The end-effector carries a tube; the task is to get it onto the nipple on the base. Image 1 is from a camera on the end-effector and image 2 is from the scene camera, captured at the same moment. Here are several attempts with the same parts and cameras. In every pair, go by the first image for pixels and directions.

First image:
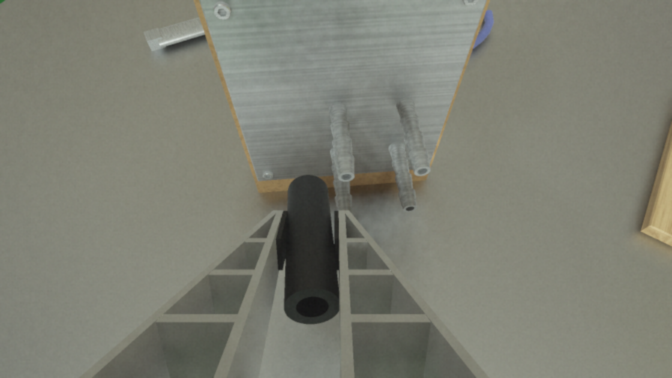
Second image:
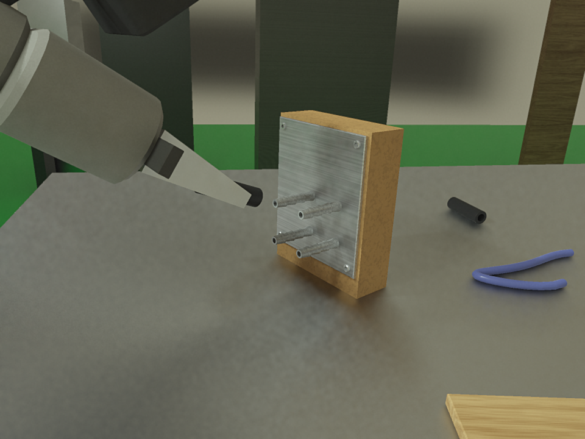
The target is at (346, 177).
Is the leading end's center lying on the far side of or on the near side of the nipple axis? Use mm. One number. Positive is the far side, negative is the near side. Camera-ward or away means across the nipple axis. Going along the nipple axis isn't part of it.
-1.7

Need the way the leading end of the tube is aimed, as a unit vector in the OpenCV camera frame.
[-0.08, -0.58, 0.81]

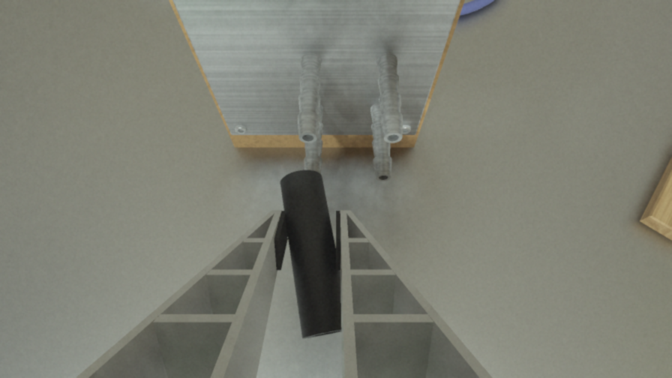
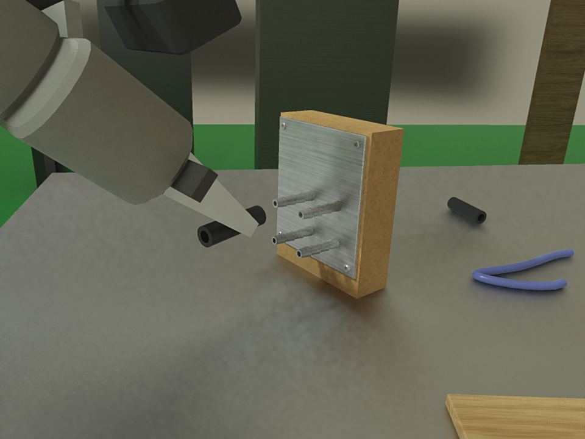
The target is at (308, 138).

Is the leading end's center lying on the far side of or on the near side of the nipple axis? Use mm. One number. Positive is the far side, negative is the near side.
+6.2

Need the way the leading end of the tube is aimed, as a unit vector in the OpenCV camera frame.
[-0.19, -0.90, 0.39]
